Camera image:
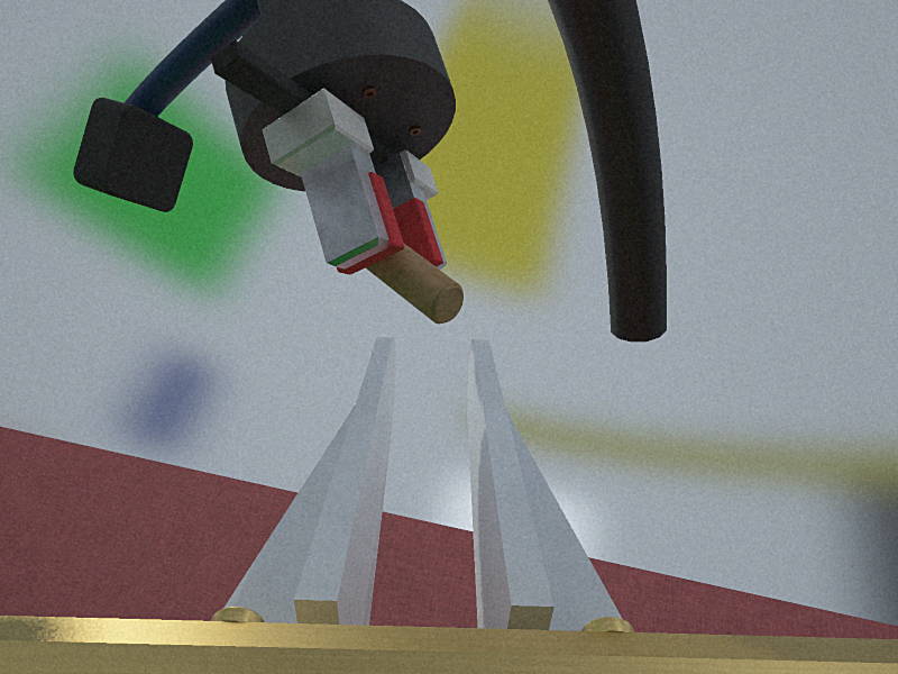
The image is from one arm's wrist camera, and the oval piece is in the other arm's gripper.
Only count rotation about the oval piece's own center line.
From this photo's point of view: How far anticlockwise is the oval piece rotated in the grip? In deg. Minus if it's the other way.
-16
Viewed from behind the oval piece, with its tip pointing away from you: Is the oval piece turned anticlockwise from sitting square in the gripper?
yes
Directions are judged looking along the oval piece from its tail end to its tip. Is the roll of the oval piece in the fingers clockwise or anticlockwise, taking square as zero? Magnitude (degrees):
16 degrees anticlockwise
